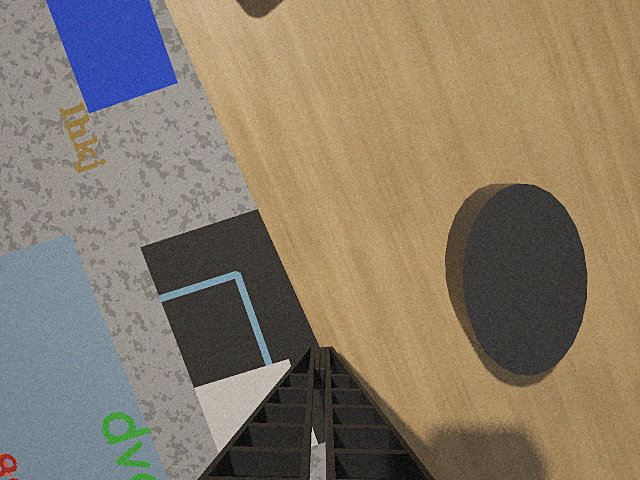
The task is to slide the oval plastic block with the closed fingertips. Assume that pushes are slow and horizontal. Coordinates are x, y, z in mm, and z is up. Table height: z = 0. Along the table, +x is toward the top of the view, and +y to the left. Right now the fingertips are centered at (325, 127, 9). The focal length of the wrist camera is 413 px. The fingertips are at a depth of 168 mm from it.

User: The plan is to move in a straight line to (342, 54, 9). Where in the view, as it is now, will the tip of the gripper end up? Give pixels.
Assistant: (503, 317)

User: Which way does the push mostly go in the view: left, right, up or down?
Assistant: right

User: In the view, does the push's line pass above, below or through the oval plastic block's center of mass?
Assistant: Below it

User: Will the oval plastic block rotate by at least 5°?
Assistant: Yes.
